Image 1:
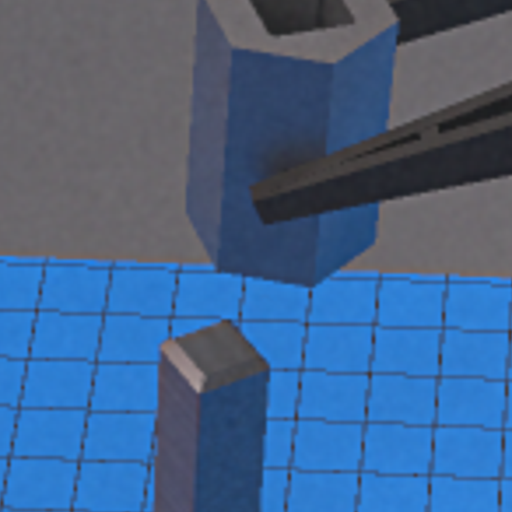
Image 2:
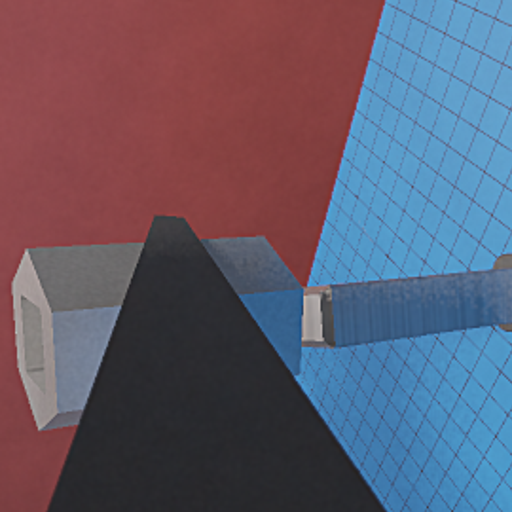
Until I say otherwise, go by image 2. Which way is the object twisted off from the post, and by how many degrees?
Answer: Clockwise, 12°
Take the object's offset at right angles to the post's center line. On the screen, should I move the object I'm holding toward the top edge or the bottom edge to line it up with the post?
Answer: bottom
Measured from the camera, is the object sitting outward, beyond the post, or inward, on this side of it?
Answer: Inward
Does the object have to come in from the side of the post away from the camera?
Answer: No
